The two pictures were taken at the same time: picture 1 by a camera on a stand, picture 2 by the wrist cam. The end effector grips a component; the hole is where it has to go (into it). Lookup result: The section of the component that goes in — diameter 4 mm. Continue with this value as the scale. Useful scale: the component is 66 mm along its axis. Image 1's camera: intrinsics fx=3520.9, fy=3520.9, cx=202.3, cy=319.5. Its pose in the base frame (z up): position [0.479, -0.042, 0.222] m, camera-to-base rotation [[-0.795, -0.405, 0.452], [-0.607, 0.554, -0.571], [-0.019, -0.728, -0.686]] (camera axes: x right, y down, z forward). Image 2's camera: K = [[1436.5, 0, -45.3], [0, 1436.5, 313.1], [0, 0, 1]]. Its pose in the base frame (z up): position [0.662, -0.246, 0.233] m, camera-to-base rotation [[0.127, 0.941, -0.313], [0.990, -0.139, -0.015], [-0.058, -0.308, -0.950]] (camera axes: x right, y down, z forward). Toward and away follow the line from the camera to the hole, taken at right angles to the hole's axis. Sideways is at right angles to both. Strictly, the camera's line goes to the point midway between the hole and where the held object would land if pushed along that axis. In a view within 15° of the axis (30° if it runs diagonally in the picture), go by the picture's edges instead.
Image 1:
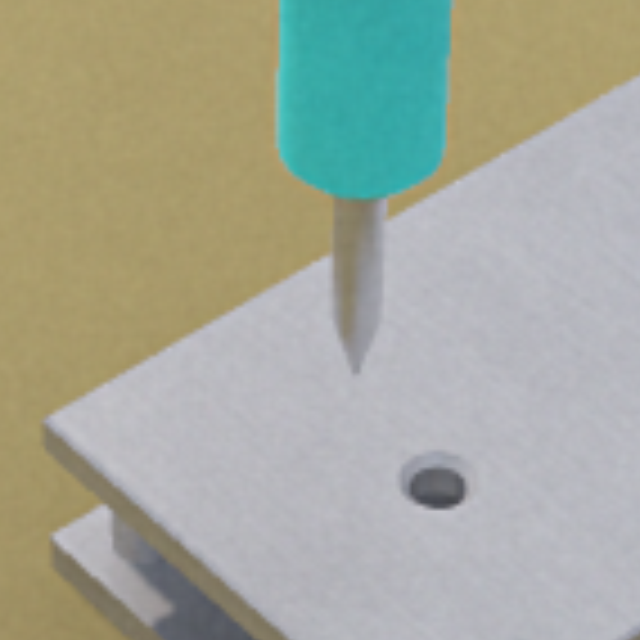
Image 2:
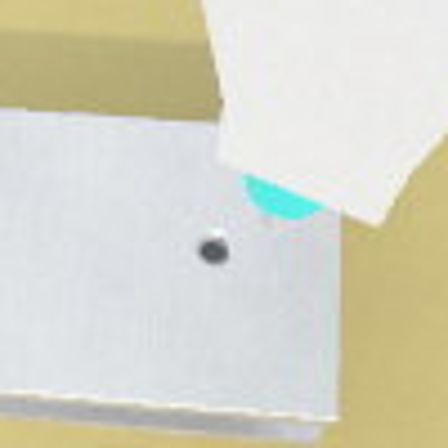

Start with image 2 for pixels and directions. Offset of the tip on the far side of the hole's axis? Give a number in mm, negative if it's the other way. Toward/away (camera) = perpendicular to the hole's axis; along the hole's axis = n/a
-0.8
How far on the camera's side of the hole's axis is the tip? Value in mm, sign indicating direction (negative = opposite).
0.8
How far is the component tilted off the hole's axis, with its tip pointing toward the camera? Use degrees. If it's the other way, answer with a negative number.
-1.7
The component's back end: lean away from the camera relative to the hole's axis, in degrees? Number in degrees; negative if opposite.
-1.7
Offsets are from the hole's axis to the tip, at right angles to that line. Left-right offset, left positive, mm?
-7.2 mm
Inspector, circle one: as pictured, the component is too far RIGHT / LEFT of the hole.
Right
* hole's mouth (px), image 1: (438, 480)
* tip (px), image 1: (355, 372)
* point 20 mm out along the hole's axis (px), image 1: (445, 297)
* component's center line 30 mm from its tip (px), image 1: (363, 61)
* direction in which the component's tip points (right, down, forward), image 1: [0.01, 0.75, 0.66]
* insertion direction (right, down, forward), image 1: [0.02, 0.73, 0.69]
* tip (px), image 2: (270, 234)
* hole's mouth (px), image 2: (214, 247)
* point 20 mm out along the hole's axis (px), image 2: (230, 198)
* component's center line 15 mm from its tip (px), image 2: (283, 197)
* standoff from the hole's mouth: 14.2 mm
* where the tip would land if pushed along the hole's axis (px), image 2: (256, 267)
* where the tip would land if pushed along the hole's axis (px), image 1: (353, 500)
